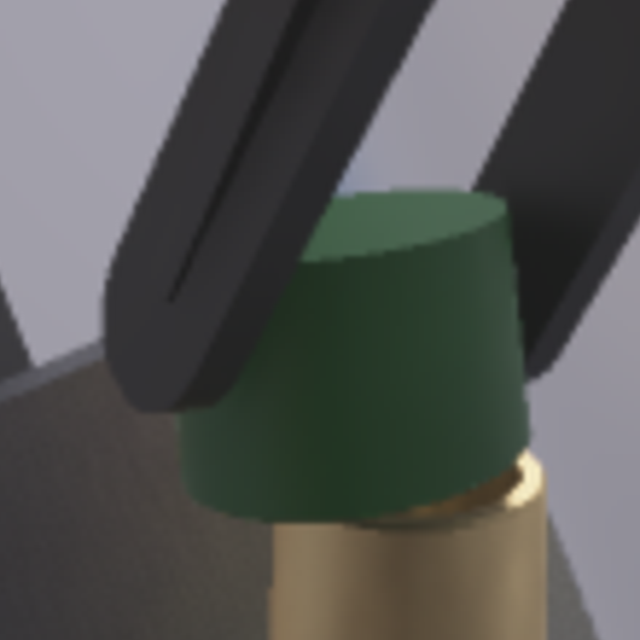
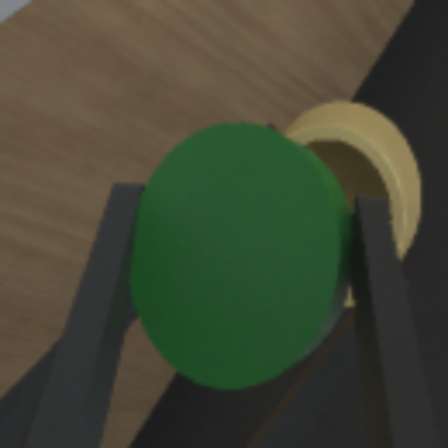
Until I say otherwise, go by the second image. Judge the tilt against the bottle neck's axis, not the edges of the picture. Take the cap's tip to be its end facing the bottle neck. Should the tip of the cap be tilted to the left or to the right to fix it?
The tip should be tilted to the left.

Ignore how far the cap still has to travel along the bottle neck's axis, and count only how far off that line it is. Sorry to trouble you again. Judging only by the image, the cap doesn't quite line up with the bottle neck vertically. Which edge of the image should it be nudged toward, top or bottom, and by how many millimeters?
Top, 3.3 mm

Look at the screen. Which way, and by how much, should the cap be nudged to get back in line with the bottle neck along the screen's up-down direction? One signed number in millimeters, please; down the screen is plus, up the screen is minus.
-3.3 mm

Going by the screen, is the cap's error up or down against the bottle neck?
The error is down on the screen.

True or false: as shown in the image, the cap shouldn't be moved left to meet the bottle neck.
True

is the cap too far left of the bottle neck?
yes

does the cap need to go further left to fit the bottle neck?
no

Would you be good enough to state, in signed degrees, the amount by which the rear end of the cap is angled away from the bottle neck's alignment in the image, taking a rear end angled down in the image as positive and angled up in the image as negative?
-6°
